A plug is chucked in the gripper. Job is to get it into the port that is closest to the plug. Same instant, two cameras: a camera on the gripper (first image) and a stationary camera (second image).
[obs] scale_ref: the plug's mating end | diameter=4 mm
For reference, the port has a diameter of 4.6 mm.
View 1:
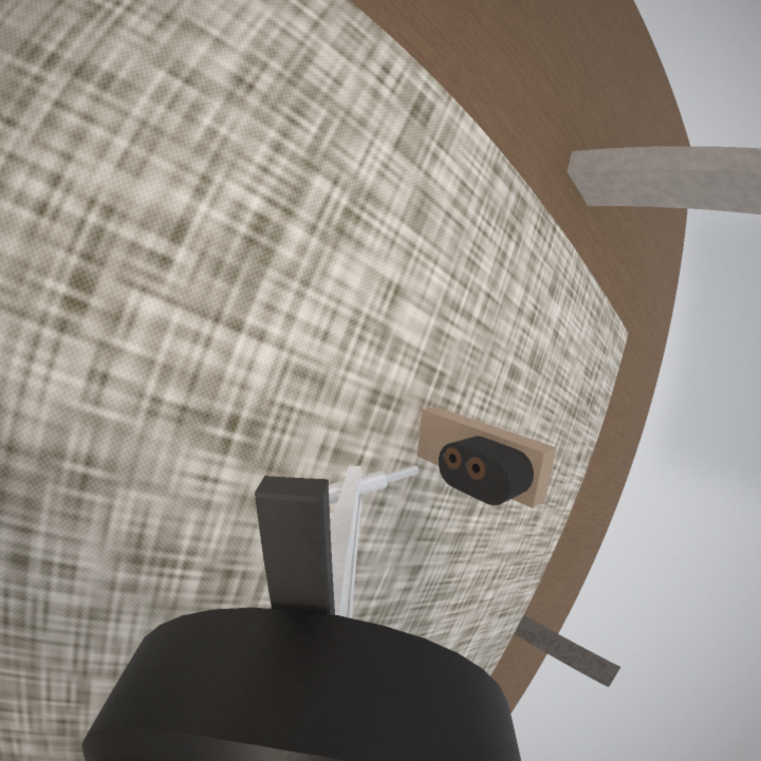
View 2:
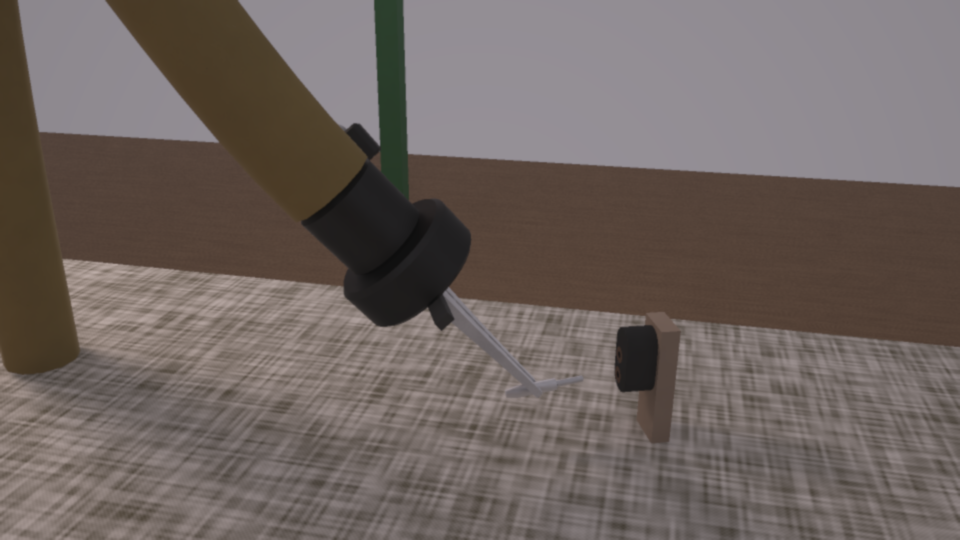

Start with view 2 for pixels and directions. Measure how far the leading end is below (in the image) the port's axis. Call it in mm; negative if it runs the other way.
0.7
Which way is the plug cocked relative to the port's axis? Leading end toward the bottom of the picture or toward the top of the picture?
Up
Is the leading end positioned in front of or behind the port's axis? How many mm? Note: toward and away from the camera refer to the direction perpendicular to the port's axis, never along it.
In front, 0.1 mm
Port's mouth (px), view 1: (452, 458)
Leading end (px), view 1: (416, 469)
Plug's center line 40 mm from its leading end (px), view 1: (335, 492)
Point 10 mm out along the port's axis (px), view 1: (438, 462)
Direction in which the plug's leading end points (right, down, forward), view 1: [0.83, -0.12, 0.54]
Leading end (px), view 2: (582, 378)
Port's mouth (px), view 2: (617, 374)
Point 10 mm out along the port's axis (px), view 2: (602, 375)
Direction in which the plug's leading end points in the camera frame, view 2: [0.97, -0.17, 0.17]
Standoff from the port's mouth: 22.9 mm
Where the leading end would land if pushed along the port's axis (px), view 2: (617, 375)
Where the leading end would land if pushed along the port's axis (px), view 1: (451, 458)
